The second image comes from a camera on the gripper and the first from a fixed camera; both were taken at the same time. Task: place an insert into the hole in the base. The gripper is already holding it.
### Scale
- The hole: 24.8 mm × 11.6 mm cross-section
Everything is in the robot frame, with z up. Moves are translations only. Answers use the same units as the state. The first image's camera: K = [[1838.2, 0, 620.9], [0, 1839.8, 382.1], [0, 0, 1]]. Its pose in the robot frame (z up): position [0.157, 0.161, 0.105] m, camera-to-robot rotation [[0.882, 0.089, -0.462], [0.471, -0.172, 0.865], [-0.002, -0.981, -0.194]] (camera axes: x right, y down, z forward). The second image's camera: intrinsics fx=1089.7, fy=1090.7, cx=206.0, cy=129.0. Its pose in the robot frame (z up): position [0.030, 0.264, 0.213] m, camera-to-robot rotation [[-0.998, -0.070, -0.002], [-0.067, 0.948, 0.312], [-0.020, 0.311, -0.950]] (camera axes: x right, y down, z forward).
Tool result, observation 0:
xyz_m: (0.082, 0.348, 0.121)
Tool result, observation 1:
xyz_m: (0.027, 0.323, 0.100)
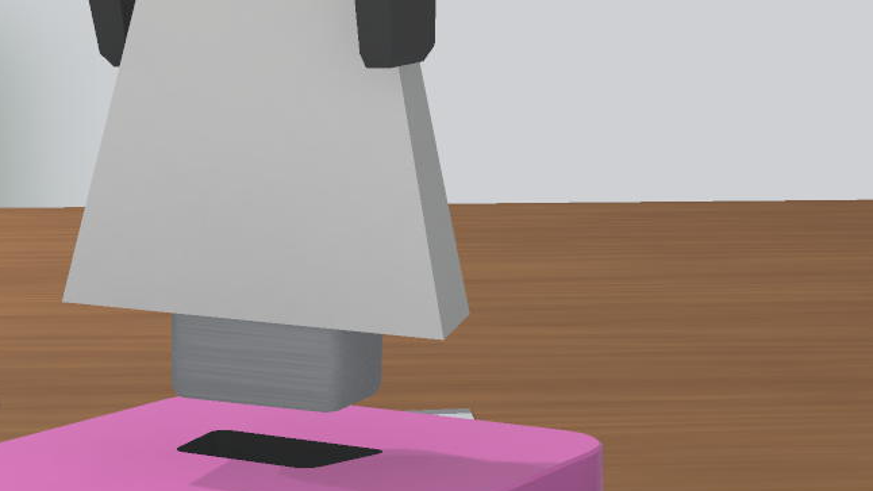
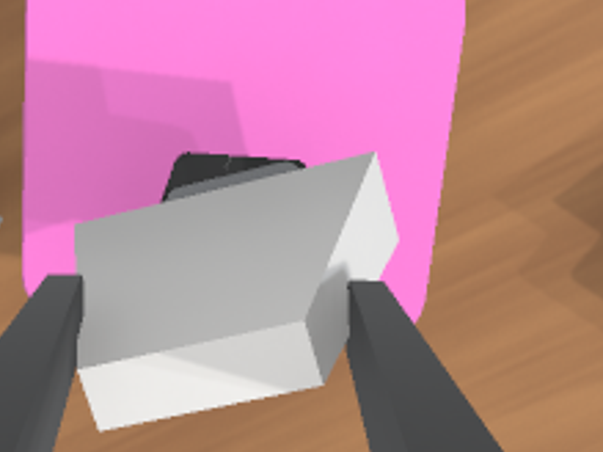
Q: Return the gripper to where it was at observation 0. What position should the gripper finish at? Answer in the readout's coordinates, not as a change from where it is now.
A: (0.082, 0.348, 0.121)
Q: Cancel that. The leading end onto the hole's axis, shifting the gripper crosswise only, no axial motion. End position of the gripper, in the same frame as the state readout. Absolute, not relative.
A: (0.027, 0.323, 0.100)
